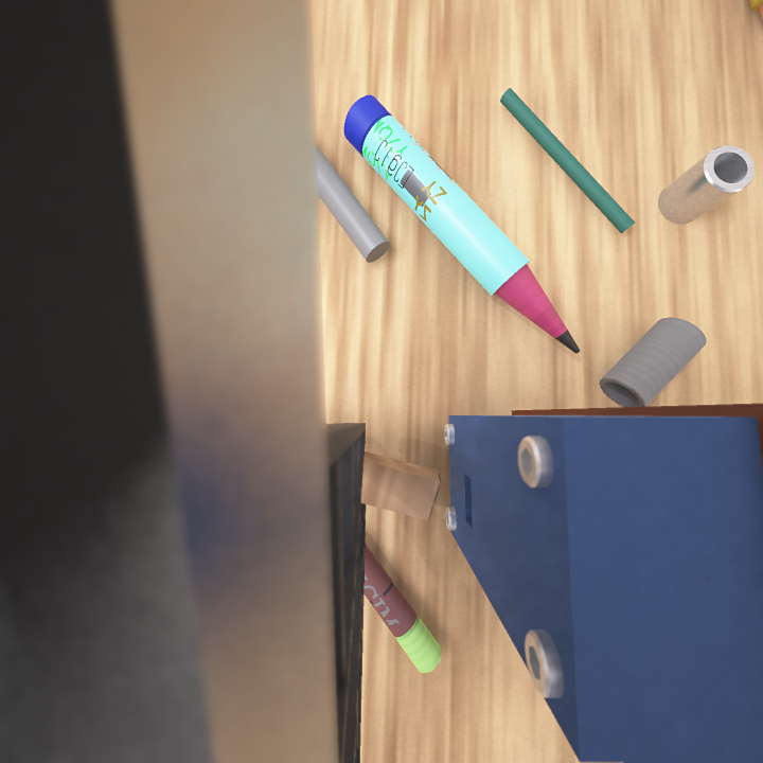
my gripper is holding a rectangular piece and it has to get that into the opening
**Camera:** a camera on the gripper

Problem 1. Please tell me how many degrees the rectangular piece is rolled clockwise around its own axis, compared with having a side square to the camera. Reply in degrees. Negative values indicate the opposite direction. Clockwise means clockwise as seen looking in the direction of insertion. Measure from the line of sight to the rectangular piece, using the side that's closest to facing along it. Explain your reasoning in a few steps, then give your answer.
Across its tip, its midline runs from (429, 512) to (440, 477)
Square to the camera, that would run from (430, 516) to (438, 475)
So it's rolled about 28° clockwise
Answer: 28

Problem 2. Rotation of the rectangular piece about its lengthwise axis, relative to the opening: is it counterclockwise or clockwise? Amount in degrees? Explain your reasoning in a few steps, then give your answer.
Across its tip, its midline runs from (429, 512) to (440, 477)
Matched to the opening, that would run from (430, 515) to (439, 475)
So it's rolled about 17° clockwise
Answer: Clockwise, 17 degrees

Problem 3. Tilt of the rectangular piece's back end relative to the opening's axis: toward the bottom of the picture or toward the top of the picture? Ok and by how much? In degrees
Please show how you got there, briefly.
Tip at (434, 495)
10 mm back along its center line: (392, 484)
If it were straight, that would be at (391, 495)
The difference has a component of 10.8 px toward the top of the picture
At about 4.51 px/mm, that's 10.8 / 4.51 = 2.4 mm
Its back end leans asin(2.4 / 10) = 14° that way, so its tip points toward the bottom of the picture
Answer: Up, 14 degrees

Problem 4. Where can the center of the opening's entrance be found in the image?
(468, 500)

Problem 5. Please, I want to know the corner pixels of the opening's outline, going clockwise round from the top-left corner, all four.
(464, 474), (470, 478), (472, 528), (465, 520)

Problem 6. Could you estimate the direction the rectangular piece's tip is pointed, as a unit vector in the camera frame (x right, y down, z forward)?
[0.97, 0.25, -0.03]

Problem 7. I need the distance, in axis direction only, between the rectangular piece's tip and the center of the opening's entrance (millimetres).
7.7 mm

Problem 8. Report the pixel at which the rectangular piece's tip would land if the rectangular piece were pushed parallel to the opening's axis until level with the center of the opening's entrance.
(468, 495)
